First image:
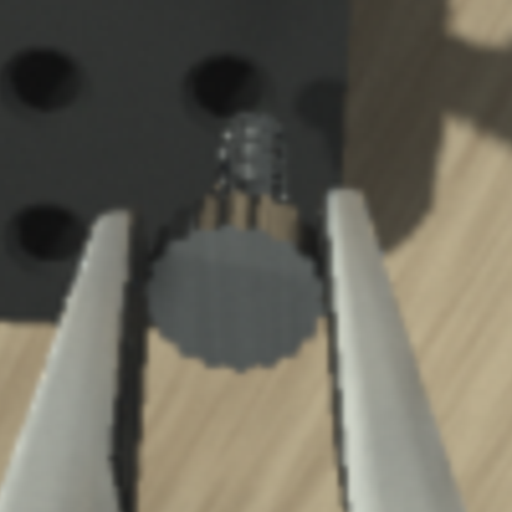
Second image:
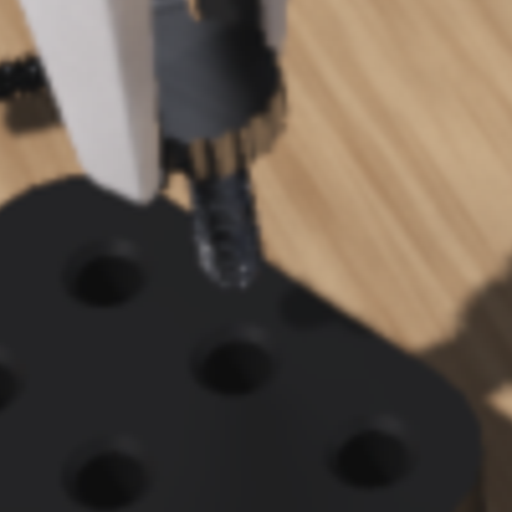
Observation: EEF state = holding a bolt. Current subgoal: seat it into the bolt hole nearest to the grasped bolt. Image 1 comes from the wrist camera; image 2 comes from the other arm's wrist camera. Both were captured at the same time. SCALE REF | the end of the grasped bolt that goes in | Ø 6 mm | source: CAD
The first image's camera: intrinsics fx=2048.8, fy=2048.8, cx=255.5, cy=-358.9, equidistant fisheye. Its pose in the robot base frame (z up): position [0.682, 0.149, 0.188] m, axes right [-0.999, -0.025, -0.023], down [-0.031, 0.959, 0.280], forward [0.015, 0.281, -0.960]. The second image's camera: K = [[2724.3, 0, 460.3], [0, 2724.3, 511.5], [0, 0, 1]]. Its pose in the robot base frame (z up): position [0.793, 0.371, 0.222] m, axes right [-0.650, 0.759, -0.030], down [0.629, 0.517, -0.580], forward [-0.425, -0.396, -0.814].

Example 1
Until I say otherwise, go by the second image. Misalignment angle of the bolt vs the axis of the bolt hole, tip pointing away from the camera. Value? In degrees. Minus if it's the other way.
2
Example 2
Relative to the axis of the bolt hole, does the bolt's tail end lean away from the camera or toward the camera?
Toward
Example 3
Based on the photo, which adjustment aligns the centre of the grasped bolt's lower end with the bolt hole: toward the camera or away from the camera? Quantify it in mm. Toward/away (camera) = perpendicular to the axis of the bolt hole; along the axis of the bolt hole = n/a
2.8 mm toward
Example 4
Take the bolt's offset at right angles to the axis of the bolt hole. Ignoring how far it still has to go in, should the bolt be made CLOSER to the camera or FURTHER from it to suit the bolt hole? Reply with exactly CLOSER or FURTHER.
CLOSER
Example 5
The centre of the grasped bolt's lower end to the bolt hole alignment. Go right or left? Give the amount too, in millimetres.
1.2 mm left
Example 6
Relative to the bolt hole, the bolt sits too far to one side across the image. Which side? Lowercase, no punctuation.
right
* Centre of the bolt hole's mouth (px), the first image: (228, 94)
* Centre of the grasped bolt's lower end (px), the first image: (255, 139)
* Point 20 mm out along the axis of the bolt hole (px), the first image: (220, 206)
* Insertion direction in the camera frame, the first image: [0.02, -0.28, 0.96]
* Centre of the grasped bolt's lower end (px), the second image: (234, 262)
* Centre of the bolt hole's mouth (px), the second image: (236, 359)
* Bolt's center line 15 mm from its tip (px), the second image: (214, 157)
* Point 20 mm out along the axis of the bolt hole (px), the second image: (214, 221)
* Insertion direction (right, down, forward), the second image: [0.03, 0.58, 0.81]
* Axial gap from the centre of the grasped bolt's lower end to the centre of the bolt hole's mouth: 10.8 mm
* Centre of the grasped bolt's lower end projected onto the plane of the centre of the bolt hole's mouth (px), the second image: (245, 335)
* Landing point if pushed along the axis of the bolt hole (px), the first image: (257, 82)
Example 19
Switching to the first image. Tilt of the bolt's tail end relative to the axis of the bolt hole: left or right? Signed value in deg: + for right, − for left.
-2
